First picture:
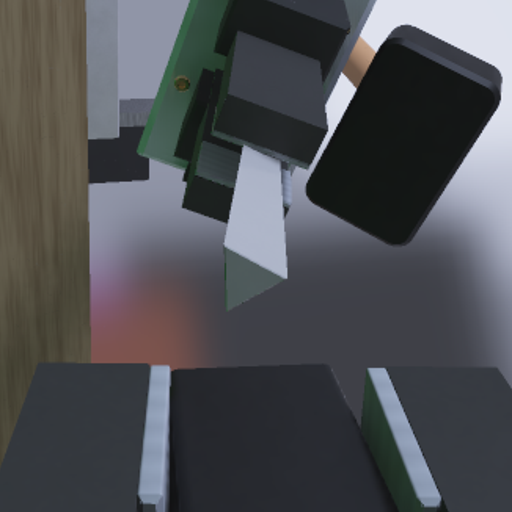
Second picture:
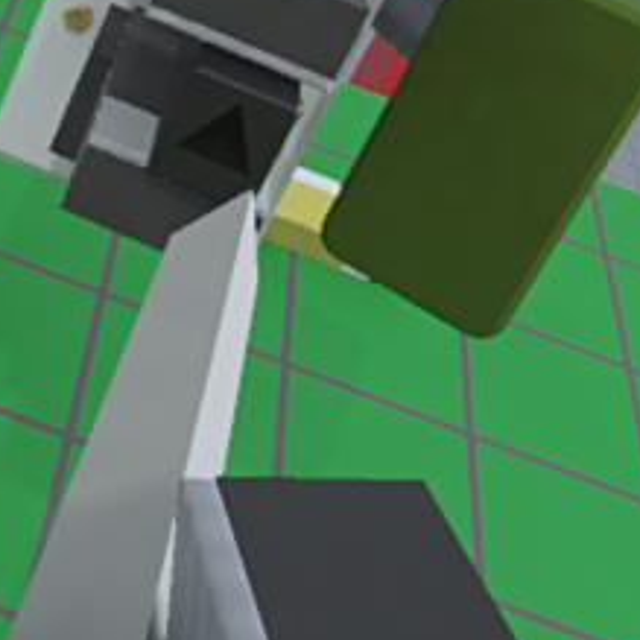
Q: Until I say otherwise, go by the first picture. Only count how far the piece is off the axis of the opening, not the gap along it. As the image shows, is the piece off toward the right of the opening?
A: Yes
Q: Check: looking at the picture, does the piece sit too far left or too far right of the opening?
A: Too far right
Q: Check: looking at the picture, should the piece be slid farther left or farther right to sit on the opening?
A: Farther left
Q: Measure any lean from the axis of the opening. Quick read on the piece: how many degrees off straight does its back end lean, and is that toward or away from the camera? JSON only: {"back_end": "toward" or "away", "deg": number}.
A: {"back_end": "away", "deg": 8.4}
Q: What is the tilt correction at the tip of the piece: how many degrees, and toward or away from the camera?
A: 8.4° away from the camera
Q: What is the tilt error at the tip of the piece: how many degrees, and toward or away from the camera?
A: 8.4° toward the camera
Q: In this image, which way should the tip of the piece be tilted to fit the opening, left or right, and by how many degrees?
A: Right, 8.5 degrees
